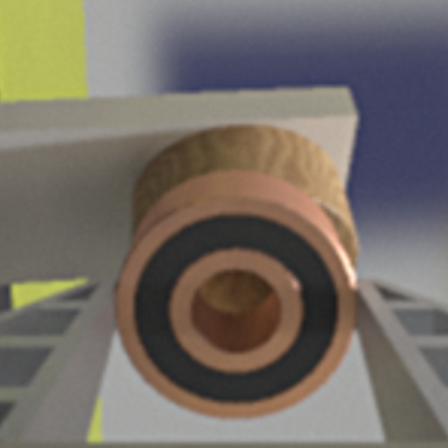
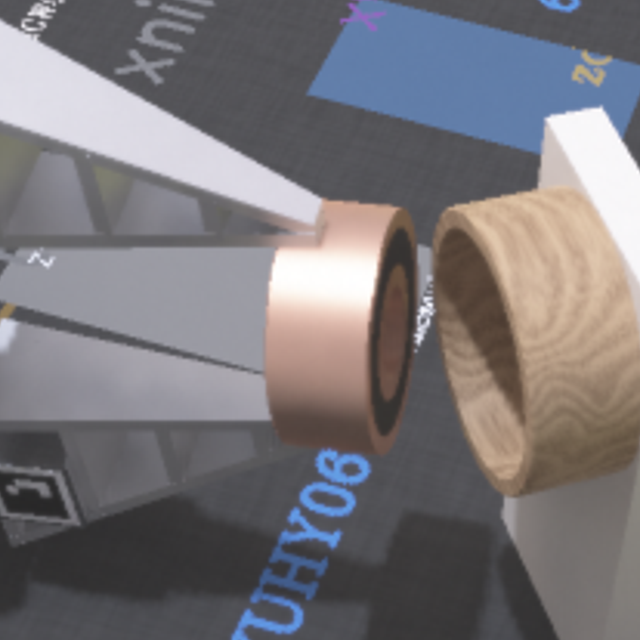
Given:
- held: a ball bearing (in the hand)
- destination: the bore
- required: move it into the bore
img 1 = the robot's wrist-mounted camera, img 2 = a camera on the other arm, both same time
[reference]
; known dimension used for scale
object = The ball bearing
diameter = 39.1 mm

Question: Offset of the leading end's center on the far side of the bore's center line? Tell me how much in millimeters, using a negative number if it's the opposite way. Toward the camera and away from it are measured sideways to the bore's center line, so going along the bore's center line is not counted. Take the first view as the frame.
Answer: -12
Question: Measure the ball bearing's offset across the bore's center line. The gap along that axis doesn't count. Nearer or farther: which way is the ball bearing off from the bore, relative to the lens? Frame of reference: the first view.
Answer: Nearer
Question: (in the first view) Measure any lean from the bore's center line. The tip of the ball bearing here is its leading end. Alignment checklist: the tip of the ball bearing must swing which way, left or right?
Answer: left
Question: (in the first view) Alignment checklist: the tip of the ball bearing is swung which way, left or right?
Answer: right
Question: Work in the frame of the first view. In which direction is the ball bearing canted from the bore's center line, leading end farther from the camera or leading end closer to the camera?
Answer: farther
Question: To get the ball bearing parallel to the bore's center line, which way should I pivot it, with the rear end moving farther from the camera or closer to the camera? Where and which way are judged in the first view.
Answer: farther
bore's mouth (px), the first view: [245, 269]
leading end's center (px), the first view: [236, 274]
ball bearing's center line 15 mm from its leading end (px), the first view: [236, 309]
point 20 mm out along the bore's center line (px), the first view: [257, 356]
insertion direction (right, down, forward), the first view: [-0.10, -0.68, 0.72]
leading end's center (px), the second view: [393, 333]
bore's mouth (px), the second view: [478, 355]
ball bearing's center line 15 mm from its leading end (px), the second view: [302, 323]
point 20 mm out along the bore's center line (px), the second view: [356, 382]
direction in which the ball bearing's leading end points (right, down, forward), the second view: [0.99, 0.12, -0.10]
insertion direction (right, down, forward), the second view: [0.93, -0.26, 0.26]
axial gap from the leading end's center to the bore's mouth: 10 mm
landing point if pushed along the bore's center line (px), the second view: [453, 320]
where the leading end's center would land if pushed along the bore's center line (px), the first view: [230, 232]
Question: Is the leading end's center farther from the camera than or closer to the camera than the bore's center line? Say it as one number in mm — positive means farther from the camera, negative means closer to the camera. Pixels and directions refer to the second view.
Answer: +10
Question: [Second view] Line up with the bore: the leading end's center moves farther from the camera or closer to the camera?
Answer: closer
